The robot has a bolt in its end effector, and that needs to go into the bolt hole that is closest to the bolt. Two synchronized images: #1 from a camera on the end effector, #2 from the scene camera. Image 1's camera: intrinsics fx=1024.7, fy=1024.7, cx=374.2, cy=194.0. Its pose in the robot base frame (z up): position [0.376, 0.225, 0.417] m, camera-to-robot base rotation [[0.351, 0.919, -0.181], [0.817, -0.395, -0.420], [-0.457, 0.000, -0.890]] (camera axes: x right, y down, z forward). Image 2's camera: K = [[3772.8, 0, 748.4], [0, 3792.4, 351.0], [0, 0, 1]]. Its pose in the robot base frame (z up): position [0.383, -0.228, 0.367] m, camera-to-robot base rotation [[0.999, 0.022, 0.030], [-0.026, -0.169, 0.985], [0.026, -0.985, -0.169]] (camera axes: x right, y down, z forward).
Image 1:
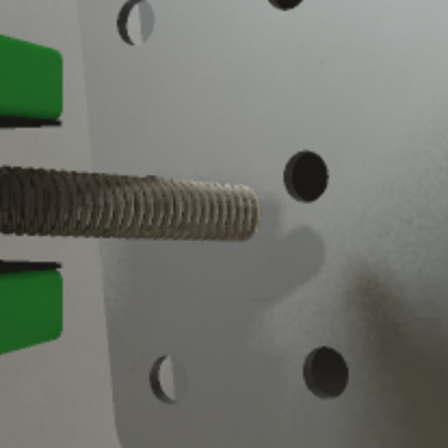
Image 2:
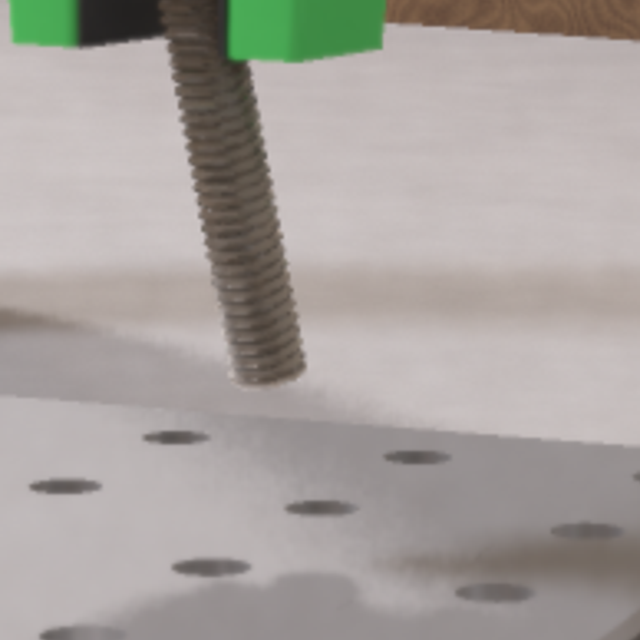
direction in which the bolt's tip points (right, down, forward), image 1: [0.68, 0.06, 0.73]
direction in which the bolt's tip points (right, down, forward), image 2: [0.13, 0.91, 0.39]
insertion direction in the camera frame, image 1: [0.46, 0.00, 0.89]
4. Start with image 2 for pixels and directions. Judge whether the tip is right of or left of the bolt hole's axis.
right
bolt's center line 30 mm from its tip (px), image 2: (216, 95)
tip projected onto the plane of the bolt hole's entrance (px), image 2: (268, 568)
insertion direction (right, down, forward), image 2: [-0.03, 0.99, 0.17]
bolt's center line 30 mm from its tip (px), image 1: (46, 202)
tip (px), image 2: (269, 375)
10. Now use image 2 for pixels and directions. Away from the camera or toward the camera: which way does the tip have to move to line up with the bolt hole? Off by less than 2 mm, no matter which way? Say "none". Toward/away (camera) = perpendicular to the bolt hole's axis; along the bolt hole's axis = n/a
none
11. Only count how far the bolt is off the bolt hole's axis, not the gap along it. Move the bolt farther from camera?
Yes
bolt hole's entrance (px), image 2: (211, 567)
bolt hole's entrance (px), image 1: (305, 176)
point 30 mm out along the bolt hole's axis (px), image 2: (212, 275)
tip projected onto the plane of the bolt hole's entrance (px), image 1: (317, 211)
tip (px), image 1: (244, 213)
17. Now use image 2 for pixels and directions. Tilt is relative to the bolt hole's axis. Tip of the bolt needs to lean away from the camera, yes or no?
No
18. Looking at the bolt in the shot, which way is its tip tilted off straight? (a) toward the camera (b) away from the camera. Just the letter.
b
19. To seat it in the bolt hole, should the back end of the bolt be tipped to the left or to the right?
right
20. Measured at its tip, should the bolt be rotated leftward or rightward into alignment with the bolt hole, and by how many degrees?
Leftward, 10°
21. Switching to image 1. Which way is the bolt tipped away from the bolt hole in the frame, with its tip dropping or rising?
dropping
